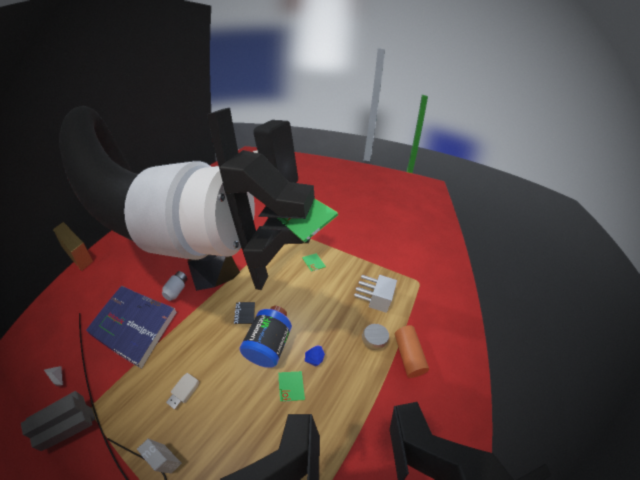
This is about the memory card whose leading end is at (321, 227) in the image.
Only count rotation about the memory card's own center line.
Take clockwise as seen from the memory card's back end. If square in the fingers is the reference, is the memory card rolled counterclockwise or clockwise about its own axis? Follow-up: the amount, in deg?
18 deg clockwise
